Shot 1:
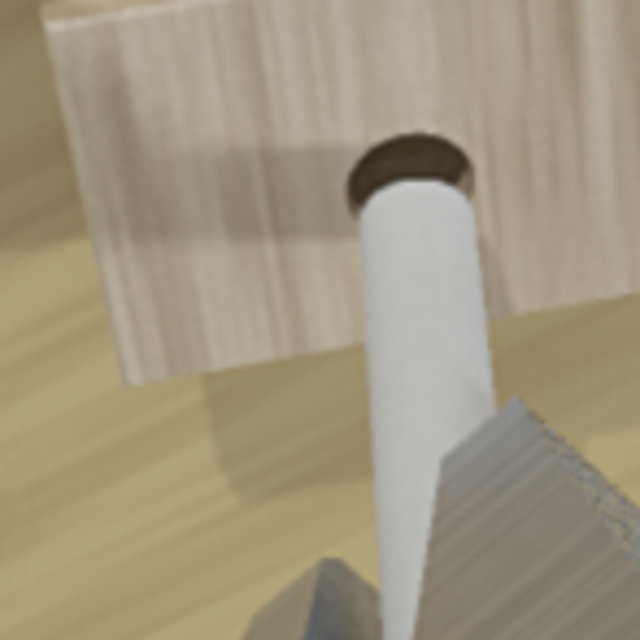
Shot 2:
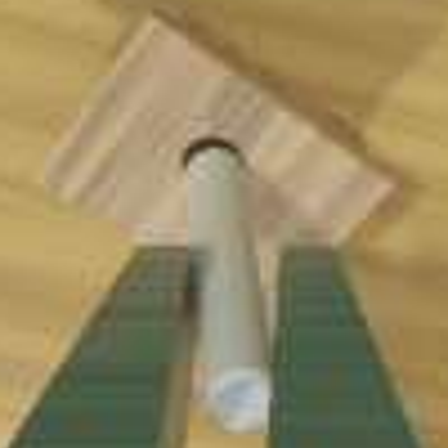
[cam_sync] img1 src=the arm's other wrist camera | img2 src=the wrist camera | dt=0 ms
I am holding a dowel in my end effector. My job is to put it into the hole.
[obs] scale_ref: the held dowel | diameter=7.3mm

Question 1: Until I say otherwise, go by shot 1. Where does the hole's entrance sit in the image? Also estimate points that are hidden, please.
[410, 187]
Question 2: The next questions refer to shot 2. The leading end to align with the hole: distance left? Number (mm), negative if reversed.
0
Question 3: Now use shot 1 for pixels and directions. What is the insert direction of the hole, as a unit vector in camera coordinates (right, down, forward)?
[-0.19, -0.58, 0.79]
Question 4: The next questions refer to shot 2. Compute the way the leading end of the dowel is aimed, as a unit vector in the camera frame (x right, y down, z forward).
[-0.16, -0.50, 0.85]
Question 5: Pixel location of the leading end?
[214, 171]
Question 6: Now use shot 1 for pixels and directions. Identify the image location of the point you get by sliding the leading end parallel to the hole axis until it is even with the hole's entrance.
[410, 194]
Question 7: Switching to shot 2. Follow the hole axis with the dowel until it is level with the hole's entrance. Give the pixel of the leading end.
[216, 162]
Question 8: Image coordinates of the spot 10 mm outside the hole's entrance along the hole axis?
[204, 204]
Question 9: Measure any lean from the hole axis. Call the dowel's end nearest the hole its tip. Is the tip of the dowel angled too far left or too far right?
Too far left
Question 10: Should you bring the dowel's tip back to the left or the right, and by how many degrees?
The right, 9°
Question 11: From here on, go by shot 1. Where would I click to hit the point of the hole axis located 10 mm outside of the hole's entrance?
[438, 280]
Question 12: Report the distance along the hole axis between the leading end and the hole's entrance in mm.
2 mm
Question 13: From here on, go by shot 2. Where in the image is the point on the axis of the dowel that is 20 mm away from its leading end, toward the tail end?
[224, 254]
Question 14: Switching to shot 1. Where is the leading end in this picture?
[416, 215]
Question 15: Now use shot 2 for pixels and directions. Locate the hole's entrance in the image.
[213, 165]
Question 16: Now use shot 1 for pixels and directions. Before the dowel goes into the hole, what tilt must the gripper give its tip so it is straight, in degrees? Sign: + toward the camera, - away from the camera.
-5°
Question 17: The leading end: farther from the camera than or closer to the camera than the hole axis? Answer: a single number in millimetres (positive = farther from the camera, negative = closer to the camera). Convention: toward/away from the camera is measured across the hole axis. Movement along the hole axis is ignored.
1
